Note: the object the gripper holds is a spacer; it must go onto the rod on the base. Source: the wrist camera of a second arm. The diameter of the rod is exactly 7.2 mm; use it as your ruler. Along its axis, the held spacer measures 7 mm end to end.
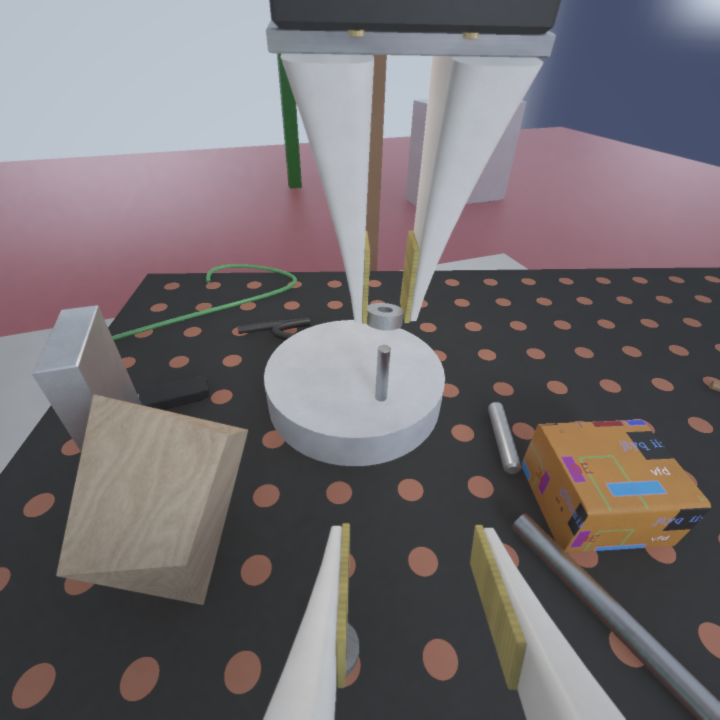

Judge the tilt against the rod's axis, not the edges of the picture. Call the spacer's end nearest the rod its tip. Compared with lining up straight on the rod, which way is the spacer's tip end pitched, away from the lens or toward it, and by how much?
Toward the lens, 11°
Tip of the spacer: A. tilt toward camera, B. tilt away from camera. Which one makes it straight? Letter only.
B
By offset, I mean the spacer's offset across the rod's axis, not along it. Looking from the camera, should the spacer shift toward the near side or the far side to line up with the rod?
Far side
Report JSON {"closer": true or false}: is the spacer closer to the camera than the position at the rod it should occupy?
{"closer": true}
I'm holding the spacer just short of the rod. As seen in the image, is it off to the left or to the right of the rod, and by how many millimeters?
To the left, 1.2 mm
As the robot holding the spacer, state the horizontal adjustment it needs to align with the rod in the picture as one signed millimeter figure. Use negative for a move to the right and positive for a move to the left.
-1.2 mm
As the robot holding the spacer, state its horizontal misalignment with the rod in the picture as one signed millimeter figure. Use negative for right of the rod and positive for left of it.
+1.2 mm
